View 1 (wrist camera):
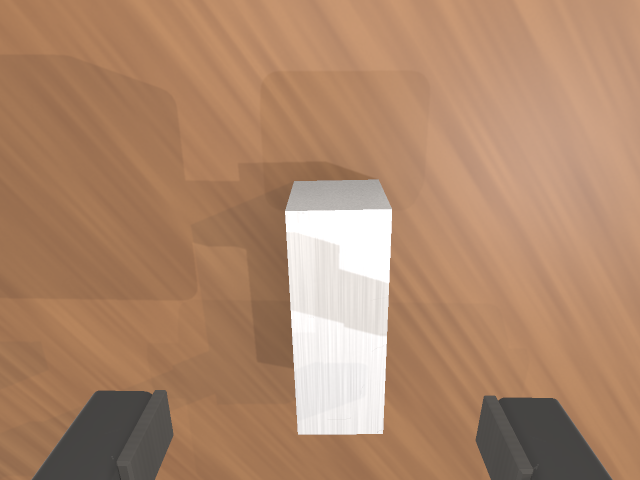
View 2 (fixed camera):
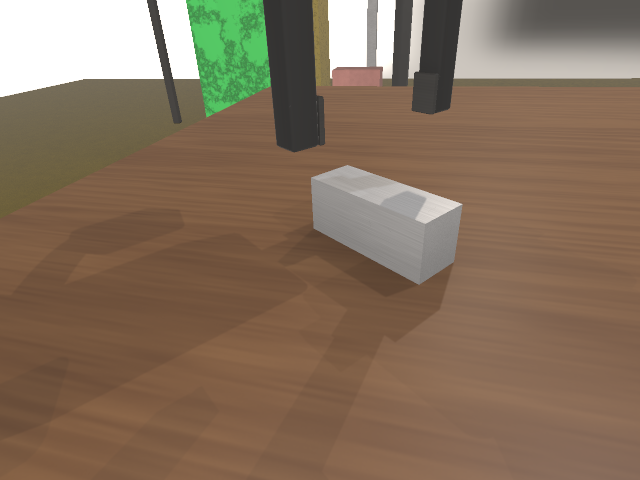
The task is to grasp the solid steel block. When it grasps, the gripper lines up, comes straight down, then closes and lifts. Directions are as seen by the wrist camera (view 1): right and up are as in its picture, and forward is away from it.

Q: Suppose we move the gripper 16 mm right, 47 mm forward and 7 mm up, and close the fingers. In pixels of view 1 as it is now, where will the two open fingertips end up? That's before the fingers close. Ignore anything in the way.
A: [275, 329] and [474, 332]

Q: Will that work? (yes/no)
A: yes

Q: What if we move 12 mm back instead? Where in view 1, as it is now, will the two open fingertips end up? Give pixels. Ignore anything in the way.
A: [147, 439] and [504, 446]

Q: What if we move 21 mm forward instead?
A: [200, 378] and [447, 382]
